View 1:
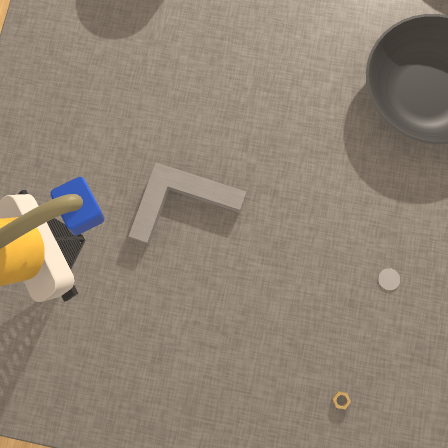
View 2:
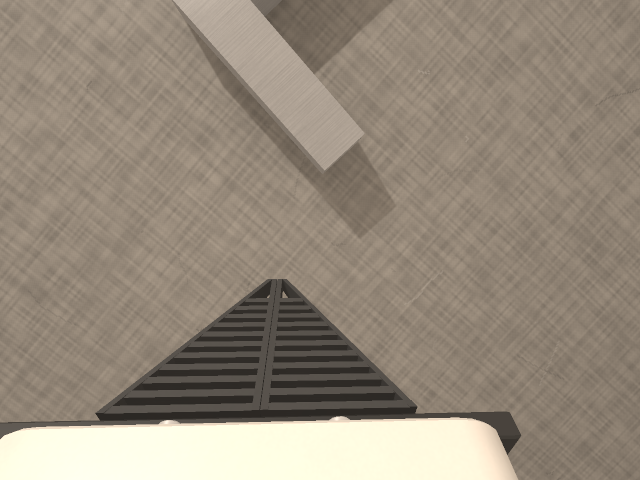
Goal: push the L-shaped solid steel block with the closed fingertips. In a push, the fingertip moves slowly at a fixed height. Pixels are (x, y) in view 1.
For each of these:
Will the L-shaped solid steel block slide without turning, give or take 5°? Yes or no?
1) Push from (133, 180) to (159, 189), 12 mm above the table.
Yes
